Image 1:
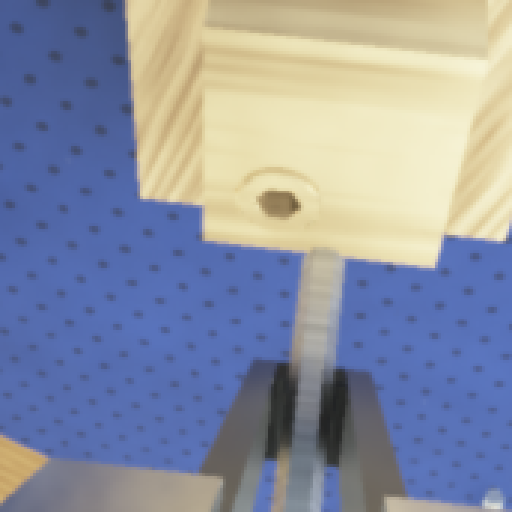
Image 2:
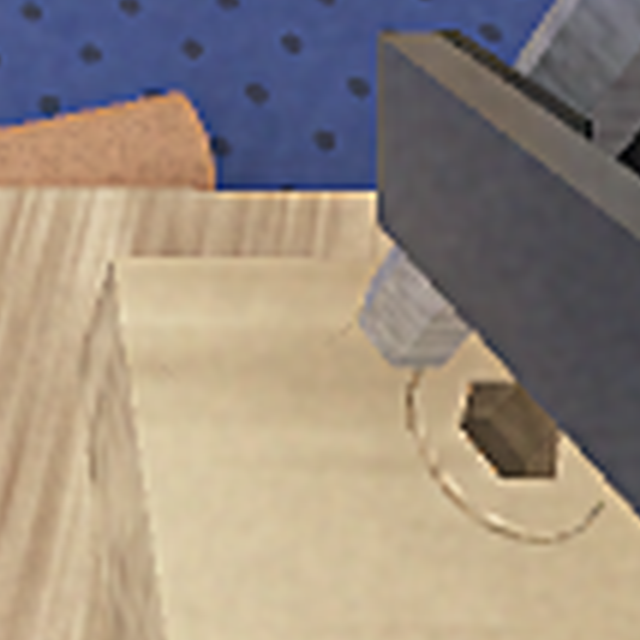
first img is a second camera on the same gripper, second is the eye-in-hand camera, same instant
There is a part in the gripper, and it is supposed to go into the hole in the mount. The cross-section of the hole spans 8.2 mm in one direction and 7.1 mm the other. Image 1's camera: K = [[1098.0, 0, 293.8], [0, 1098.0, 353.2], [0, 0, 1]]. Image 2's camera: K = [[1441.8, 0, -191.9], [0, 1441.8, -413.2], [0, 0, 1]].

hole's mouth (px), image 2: (513, 427)
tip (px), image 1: (323, 257)
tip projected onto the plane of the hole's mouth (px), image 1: (326, 230)
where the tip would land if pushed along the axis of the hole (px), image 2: (381, 357)
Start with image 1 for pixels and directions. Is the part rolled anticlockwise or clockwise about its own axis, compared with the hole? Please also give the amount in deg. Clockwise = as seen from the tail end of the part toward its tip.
anticlockwise, 1°
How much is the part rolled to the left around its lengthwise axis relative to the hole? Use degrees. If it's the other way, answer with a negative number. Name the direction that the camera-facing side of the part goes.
1
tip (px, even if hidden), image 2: (402, 327)
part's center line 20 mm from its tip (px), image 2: (483, 218)
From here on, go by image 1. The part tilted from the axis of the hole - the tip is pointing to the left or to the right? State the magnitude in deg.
0°
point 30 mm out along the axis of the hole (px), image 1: (257, 343)
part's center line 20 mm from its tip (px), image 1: (313, 349)
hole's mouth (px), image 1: (278, 205)
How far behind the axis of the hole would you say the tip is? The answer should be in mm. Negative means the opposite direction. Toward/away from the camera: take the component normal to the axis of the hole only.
5.0
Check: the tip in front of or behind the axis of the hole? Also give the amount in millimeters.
behind, 5.0 mm
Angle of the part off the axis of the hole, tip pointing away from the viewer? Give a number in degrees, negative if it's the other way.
0
